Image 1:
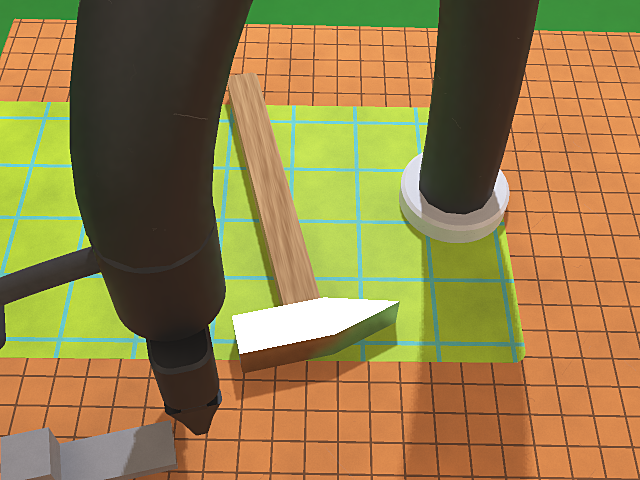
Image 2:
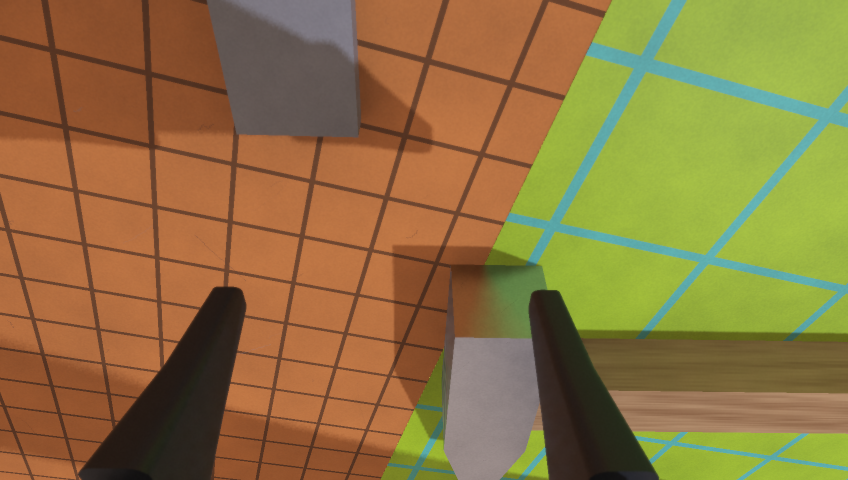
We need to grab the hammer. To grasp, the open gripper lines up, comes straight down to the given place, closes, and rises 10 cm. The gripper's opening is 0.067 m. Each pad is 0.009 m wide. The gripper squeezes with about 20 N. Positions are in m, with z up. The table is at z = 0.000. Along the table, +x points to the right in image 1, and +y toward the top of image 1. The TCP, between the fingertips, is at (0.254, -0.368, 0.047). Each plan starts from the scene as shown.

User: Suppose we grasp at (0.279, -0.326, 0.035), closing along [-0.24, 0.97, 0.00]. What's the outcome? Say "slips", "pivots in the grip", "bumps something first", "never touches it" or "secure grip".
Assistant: never touches it

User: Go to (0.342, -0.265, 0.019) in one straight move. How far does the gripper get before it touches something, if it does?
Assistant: About 0.091 m
